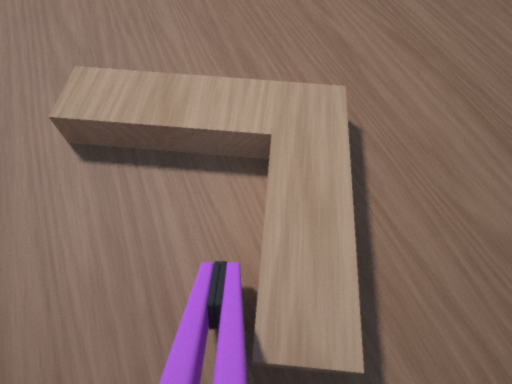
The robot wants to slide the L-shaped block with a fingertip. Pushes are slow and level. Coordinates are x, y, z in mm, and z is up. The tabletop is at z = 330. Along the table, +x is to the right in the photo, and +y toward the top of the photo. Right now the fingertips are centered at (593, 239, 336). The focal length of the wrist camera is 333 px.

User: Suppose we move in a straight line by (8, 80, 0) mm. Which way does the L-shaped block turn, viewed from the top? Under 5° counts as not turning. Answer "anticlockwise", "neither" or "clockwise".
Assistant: neither

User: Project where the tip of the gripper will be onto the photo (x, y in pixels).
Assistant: (247, 98)

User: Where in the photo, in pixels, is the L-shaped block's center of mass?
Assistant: (240, 158)

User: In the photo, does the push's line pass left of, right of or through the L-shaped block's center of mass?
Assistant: Through it
